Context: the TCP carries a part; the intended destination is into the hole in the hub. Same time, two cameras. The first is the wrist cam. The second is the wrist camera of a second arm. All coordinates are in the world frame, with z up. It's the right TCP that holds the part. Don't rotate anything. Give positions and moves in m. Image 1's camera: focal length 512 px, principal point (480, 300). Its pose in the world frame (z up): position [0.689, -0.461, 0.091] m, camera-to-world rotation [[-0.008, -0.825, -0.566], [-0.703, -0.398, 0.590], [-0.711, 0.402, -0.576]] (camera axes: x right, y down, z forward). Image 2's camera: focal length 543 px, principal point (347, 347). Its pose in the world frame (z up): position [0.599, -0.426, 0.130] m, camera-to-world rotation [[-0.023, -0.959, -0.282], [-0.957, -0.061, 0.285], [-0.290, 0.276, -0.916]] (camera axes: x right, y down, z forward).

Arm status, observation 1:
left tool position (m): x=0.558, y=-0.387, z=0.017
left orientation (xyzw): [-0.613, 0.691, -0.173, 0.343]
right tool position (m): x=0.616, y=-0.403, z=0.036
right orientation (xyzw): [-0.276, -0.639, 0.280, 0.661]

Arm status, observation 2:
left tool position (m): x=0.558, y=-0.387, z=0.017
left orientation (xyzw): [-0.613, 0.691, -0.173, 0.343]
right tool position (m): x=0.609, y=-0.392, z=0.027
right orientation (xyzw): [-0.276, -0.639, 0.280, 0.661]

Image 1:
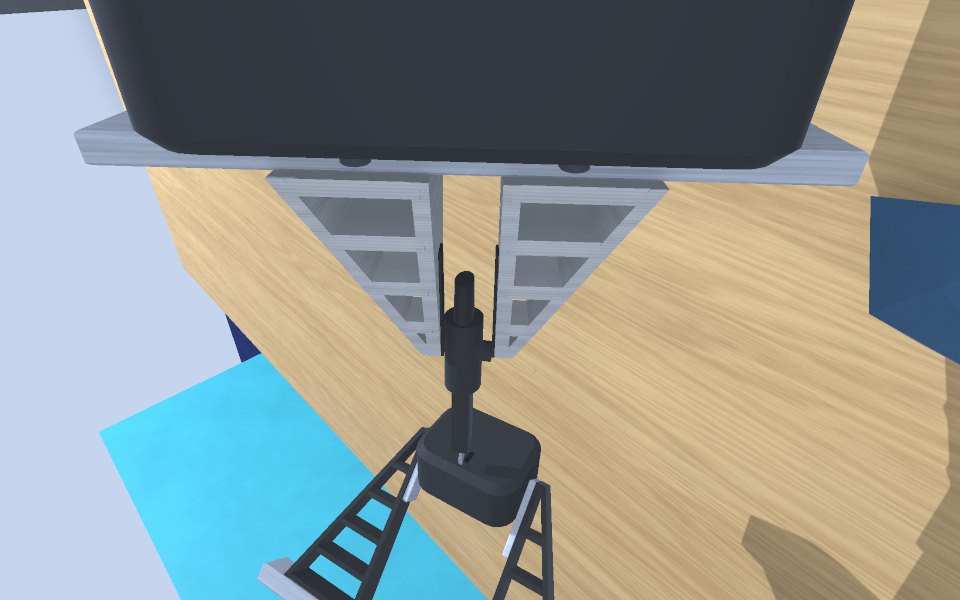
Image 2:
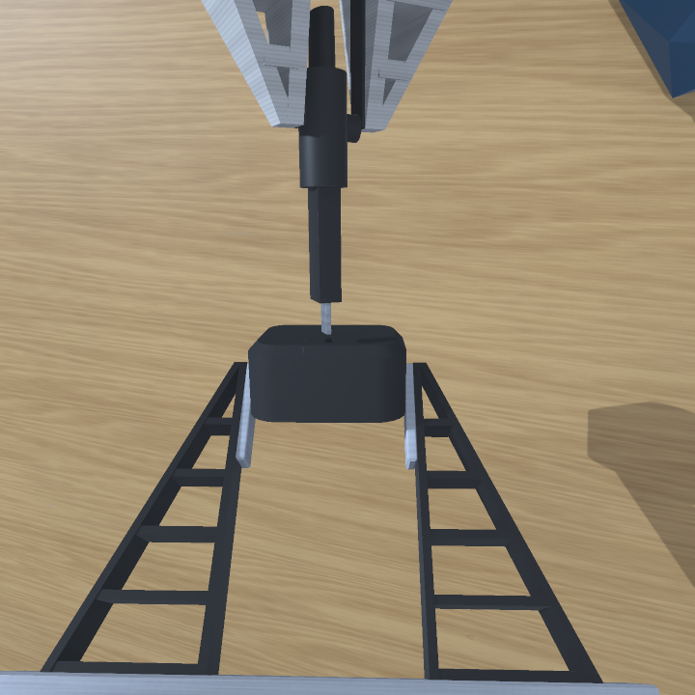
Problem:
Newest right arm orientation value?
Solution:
[-0.276, -0.639, 0.280, 0.661]

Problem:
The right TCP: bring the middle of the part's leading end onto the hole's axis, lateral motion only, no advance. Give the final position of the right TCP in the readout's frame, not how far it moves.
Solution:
x=0.609, y=-0.391, z=0.023

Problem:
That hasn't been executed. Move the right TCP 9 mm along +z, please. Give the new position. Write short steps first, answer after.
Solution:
Now at x=0.609, y=-0.392, z=0.027
Move by x=0.000, y=0.000, z=0.009
x: 0.609 + 0.000 = 0.609
y: -0.392 + 0.000 = -0.392
z: 0.027 + 0.009 = 0.036
=> x=0.609, y=-0.392, z=0.036
